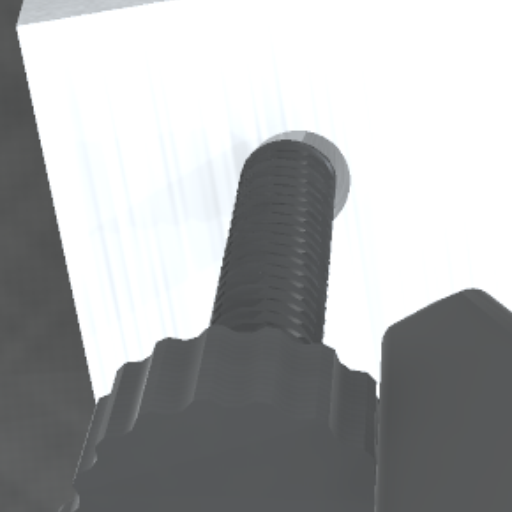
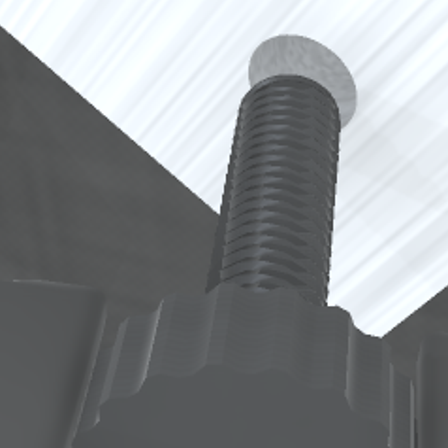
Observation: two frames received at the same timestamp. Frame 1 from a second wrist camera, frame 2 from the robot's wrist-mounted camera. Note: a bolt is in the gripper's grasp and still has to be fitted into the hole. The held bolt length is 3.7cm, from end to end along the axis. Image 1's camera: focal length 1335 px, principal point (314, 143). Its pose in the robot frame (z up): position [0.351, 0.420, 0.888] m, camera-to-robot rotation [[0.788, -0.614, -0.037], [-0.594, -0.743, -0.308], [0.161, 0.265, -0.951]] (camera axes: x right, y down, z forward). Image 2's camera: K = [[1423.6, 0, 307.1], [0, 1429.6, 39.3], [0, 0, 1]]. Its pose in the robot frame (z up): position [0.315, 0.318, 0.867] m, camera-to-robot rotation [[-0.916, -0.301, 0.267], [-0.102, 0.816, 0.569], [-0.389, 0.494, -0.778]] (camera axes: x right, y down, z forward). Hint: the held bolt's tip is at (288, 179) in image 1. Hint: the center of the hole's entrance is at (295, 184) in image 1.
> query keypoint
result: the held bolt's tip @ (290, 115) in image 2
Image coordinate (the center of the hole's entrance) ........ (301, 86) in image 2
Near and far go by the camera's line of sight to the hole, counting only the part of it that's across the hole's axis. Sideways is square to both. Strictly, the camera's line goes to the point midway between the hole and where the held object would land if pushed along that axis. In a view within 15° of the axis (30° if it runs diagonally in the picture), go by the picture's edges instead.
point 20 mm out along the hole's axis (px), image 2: (184, 243)

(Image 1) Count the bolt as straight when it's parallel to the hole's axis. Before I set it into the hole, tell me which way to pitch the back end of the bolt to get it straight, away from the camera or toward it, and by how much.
Toward the camera by 8°

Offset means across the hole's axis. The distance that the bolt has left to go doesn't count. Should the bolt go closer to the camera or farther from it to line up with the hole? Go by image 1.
Farther

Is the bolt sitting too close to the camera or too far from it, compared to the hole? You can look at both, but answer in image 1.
Too close
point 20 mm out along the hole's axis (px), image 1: (339, 270)

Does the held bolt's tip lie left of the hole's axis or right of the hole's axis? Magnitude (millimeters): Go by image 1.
0 mm

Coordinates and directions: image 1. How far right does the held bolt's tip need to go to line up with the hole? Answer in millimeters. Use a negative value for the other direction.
0
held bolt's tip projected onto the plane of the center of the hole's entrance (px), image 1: (285, 172)

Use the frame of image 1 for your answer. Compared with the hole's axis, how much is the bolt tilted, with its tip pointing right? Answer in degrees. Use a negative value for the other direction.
18
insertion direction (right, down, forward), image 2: [0.39, -0.49, 0.78]
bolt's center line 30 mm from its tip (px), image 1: (250, 437)
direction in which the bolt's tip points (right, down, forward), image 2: [0.06, -0.50, 0.86]
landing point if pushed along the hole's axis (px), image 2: (300, 101)
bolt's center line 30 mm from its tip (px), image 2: (253, 397)

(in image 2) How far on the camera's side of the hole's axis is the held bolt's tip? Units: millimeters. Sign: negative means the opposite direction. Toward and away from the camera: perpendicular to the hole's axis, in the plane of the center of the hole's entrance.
-1
